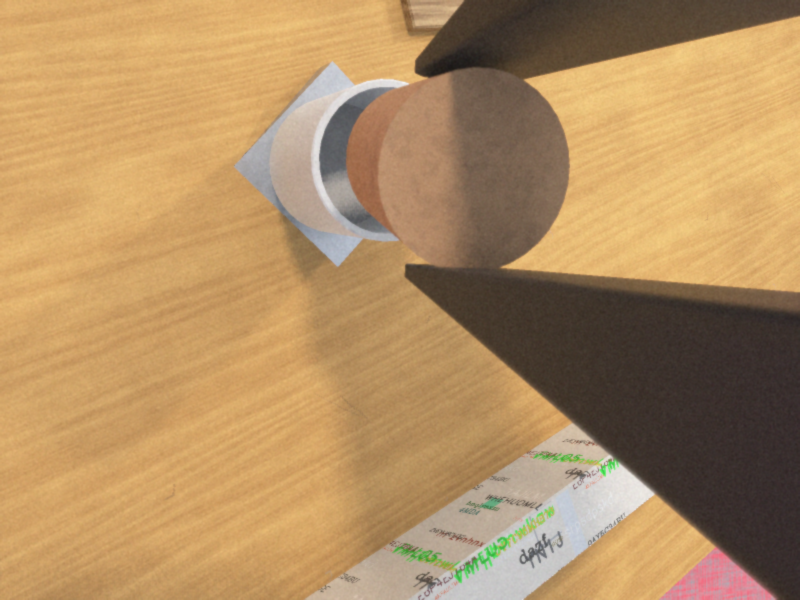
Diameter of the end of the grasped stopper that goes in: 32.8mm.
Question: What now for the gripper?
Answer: Tilt the grasped stopper's back end 5° toward the top of the picture and 7° to the far side, pivoting on its leading end. Shift the grasped stopper 1.2 mm to the near side. Then slide it straight in.

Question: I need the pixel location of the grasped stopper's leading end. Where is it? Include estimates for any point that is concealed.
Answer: (416, 159)

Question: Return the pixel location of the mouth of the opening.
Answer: (389, 161)

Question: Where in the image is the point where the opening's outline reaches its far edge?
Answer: (454, 155)

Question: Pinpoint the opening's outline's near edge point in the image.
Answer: (319, 167)

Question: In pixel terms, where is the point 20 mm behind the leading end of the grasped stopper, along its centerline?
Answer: (446, 166)

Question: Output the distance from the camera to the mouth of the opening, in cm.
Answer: 18.7 cm

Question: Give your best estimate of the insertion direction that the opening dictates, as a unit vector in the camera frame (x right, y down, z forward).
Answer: [-0.38, -0.13, 0.92]

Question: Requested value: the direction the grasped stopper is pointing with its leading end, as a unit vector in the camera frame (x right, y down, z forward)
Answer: [-0.26, -0.23, 0.94]

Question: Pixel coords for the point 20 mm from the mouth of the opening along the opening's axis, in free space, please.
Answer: (424, 158)

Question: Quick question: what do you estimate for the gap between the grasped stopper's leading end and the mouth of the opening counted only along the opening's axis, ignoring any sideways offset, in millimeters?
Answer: 13.1

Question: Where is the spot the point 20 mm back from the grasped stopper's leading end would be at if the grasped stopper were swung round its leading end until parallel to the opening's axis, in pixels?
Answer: (458, 155)

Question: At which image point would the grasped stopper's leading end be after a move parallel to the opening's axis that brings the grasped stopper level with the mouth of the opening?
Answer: (393, 161)
